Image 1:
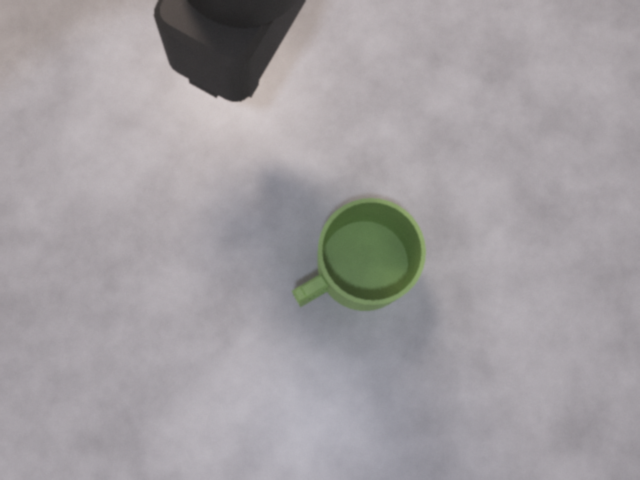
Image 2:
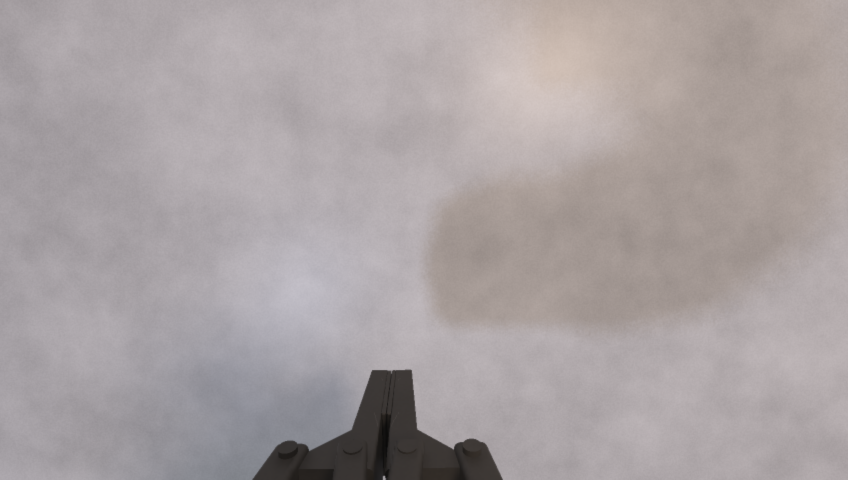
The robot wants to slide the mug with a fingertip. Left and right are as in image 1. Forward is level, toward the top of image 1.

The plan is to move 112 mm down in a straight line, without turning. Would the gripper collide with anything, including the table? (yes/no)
yes
